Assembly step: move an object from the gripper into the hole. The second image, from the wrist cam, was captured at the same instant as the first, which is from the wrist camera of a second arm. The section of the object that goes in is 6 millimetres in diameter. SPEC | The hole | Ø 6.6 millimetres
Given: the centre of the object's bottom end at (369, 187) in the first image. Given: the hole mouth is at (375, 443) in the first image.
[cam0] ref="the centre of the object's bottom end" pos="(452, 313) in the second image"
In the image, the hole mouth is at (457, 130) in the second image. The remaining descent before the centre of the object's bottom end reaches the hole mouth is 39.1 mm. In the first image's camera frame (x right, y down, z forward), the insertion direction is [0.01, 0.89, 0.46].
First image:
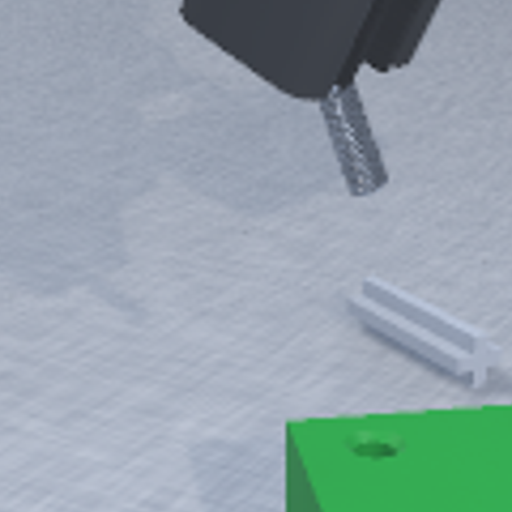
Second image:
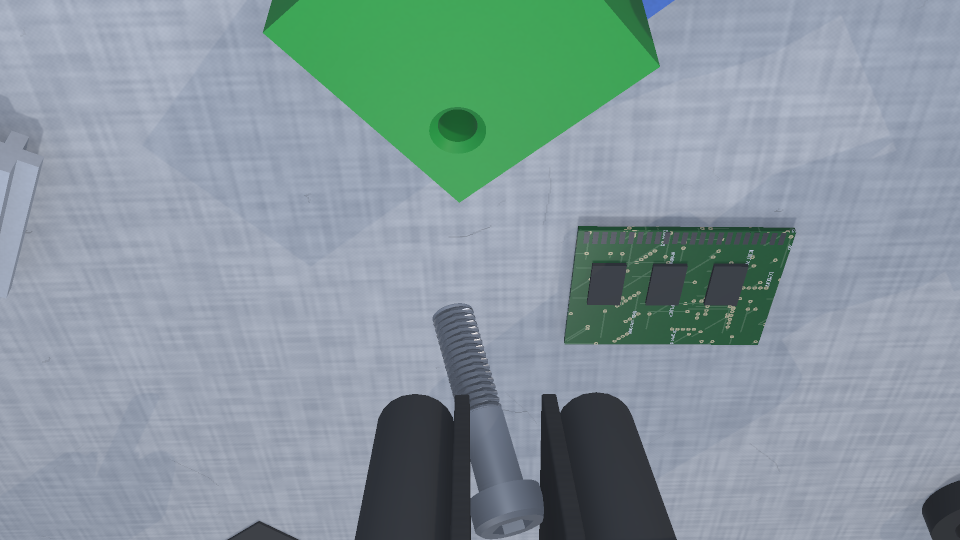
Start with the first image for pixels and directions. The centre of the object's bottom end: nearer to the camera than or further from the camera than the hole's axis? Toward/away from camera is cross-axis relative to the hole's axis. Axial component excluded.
further

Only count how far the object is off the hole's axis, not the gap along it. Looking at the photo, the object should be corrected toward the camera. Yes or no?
Yes

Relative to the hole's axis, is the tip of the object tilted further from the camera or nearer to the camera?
further

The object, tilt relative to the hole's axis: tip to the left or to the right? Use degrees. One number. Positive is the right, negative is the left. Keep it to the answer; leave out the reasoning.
+20

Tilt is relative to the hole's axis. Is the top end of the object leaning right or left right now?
Left
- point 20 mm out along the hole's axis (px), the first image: (379, 320)
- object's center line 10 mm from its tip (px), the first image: (346, 122)
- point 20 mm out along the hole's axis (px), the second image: (457, 209)
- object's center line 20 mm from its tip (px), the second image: (489, 446)
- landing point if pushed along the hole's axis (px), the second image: (453, 143)
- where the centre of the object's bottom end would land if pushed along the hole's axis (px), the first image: (362, 438)

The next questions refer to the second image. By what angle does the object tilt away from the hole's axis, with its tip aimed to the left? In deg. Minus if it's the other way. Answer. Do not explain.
+14

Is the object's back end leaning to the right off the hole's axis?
yes
